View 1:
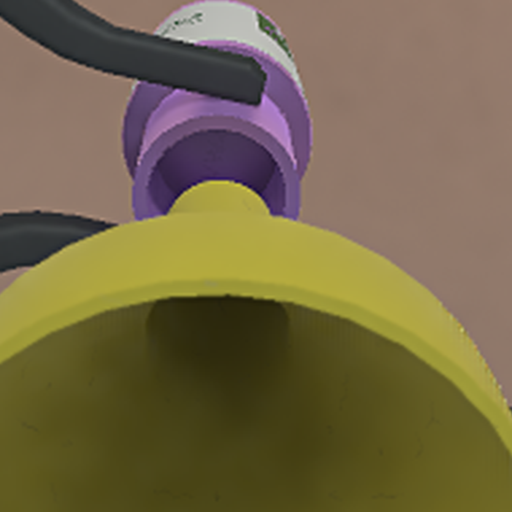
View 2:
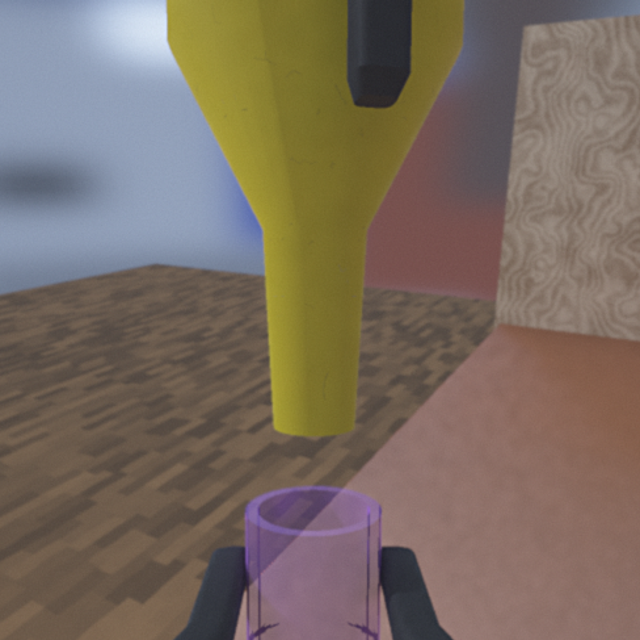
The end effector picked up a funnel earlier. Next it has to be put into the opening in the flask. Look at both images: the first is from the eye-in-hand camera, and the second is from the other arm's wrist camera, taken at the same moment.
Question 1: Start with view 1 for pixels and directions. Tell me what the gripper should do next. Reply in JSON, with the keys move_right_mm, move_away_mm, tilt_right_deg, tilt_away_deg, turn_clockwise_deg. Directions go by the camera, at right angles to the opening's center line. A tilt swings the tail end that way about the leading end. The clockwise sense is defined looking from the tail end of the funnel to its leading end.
{"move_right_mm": -0.3, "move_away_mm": -0.1, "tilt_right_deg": 0, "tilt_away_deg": 0, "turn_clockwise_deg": 0}
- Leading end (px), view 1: (219, 232)
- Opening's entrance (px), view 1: (216, 197)
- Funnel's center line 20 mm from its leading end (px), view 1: (218, 316)
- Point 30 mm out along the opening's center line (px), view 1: (215, 310)
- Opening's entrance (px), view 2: (313, 508)
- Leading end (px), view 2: (314, 426)
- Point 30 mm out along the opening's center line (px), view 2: (314, 280)
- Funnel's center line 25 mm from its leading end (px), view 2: (314, 233)
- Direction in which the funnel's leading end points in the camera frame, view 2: [0.00, 0.99, 0.10]
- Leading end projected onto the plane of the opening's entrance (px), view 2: (314, 507)
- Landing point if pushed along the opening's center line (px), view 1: (219, 198)
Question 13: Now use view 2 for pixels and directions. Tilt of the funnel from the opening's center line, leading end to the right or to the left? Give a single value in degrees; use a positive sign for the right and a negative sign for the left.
0
